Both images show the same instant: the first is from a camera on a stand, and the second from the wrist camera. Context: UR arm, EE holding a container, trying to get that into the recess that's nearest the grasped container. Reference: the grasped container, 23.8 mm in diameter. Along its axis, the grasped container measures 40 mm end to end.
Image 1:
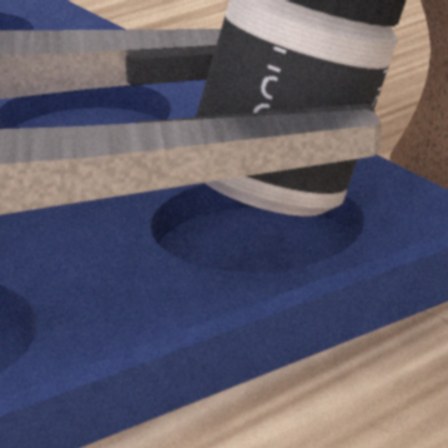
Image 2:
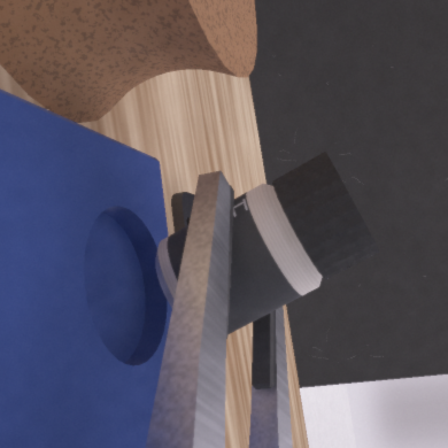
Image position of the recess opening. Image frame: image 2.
(130, 284)
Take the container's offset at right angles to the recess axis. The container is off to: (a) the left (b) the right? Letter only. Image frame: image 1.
b
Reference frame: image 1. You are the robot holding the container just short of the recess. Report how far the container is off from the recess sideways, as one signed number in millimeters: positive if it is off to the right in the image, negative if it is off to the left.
+0.7 mm
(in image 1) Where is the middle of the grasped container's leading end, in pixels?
(260, 188)
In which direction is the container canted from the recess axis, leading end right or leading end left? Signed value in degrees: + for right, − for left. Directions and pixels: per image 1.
-18.1
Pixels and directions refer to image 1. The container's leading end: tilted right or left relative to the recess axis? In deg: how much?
18.1° left
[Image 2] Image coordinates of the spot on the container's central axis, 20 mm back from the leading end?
(265, 248)
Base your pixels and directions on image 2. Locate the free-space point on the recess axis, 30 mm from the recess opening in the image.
(271, 263)
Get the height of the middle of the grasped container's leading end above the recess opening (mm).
8.5
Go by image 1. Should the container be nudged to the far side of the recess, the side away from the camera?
Yes
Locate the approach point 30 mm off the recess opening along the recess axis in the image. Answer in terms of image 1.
(252, 29)
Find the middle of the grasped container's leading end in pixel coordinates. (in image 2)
(182, 293)
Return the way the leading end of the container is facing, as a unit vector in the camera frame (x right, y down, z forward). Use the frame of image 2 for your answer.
[-0.87, 0.47, 0.15]
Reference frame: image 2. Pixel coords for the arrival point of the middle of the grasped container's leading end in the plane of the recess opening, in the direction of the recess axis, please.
(146, 299)
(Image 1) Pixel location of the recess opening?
(256, 220)
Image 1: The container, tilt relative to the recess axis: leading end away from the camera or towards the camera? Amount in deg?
8.6° towards
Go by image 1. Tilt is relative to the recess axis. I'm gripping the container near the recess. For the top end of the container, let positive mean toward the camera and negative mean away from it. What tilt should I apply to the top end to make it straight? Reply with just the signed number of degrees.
8.6
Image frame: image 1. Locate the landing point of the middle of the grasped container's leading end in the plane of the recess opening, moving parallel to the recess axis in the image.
(262, 240)
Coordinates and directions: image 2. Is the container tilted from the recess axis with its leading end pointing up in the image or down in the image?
Down
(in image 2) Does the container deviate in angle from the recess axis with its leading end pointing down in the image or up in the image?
Down
